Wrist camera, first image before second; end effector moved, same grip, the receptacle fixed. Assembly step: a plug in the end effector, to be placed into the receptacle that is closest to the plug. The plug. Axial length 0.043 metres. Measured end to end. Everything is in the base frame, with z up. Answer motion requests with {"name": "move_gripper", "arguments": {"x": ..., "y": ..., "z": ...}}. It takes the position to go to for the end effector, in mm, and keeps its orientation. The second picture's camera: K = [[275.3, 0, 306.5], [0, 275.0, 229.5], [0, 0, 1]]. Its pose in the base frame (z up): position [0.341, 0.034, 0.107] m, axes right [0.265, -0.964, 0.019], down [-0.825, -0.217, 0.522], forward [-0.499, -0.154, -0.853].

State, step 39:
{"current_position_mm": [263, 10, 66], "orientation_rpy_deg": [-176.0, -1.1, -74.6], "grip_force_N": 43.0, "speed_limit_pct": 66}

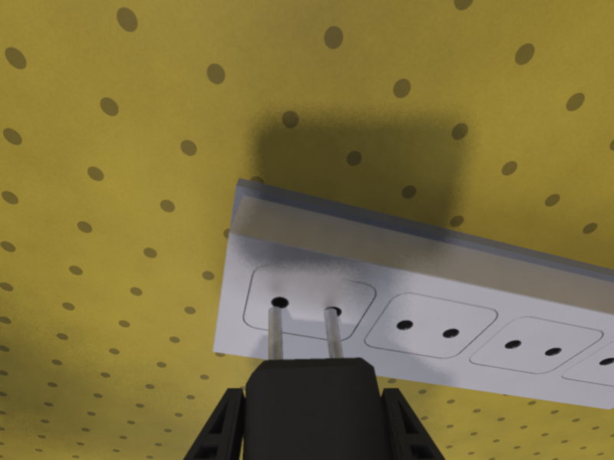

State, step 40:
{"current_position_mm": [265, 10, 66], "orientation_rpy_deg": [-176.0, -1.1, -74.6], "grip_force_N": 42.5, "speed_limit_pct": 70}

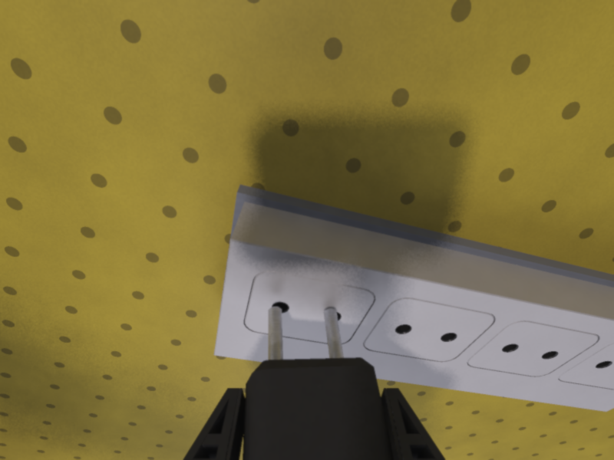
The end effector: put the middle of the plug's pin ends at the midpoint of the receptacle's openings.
{"name": "move_gripper", "arguments": {"x": 261, "y": 8, "z": 63}}
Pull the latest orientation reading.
[-176.0, -1.1, -74.6]
